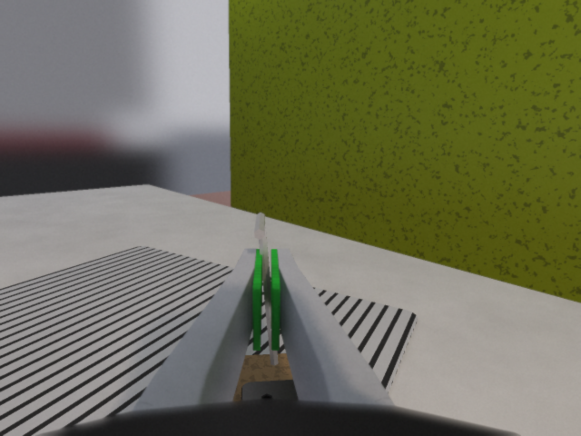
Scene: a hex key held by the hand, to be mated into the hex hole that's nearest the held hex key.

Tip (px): [274, 363]
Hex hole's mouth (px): [267, 398]
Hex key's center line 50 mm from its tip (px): [263, 246]
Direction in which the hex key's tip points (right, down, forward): [0.08, 0.97, 0.21]
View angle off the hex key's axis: 54.3°
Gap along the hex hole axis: 16.0 mm
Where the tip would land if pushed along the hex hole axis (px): [274, 397]

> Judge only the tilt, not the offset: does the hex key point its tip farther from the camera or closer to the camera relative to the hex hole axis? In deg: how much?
Farther, 0.5°

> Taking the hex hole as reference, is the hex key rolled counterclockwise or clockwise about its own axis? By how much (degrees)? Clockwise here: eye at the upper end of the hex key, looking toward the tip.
Unclear from this view: somewhere between 19.0° clockwise and 19.0° counterclockwise. I'd look again from closer, or from another side.
